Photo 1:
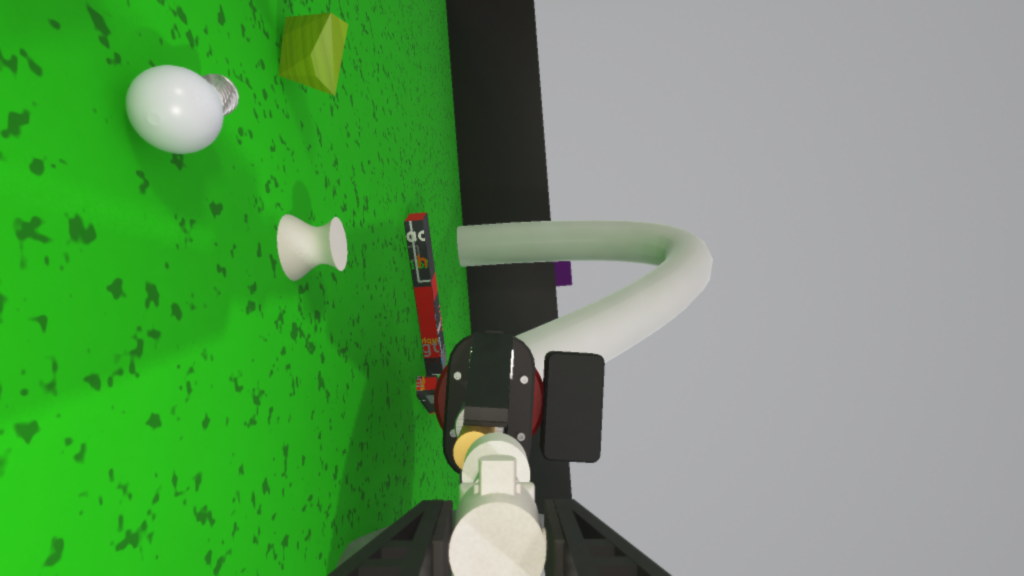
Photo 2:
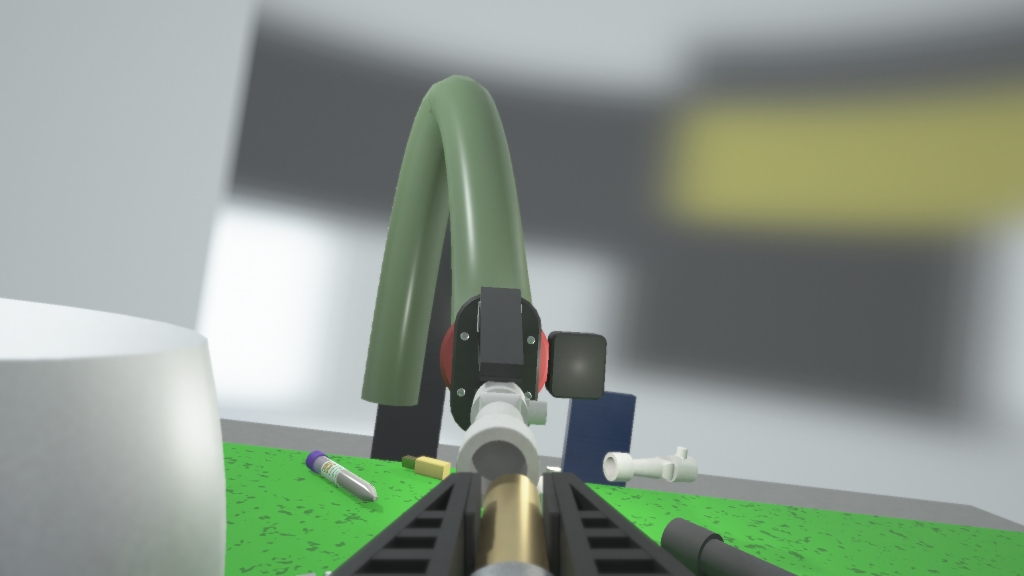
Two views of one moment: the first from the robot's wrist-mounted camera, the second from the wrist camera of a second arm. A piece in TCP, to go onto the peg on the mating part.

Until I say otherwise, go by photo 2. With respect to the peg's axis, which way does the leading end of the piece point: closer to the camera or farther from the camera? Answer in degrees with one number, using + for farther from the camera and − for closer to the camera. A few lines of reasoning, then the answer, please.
Leading end at [498, 469]
50 mm back along its center line: [499, 423]
If it were straight, that would be at [501, 425]
The difference has a component of 1.5 px closer to the camera
At about 2.82 px/mm, that's 1.5 / 2.82 = 0.5 mm
Its back end leans asin(0.5 / 50) = 1° that way, so its leading end points farther from the camera
So: 1

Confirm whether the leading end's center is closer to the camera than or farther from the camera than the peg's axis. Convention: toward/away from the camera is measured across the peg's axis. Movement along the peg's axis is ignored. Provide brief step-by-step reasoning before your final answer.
Leading end at [498, 469], peg at [512, 501]
Gap along the axis ≈ 0.8 mm
Pushed straight on, it lands at [498, 470]
Its miss has a component of 30.4 px closer to the camera
Scale that way ≈ 3.74 px/mm
Offset = 30.4 / 3.74 = 8.1 mm
So: closer

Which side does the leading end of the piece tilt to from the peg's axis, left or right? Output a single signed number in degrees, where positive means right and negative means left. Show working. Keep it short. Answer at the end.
Leading end at [498, 469]
50 mm back along its center line: [499, 423]
If it were straight, that would be at [501, 425]
The difference has a component of 2.4 px left
At about 2.82 px/mm, that's 2.4 / 2.82 = 0.9 mm
Its back end leans asin(0.9 / 50) = 1° that way, so its leading end points right
So: 1
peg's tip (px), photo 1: [473, 452]
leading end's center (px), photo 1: [495, 464]
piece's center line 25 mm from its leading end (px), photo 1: [496, 483]
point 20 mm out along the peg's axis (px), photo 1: [471, 464]
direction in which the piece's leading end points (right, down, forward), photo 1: [-0.03, 0.06, 1.00]
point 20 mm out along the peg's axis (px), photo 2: [512, 476]
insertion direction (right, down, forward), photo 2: [0.00, 0.00, -1.00]
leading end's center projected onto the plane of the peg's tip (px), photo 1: [495, 463]
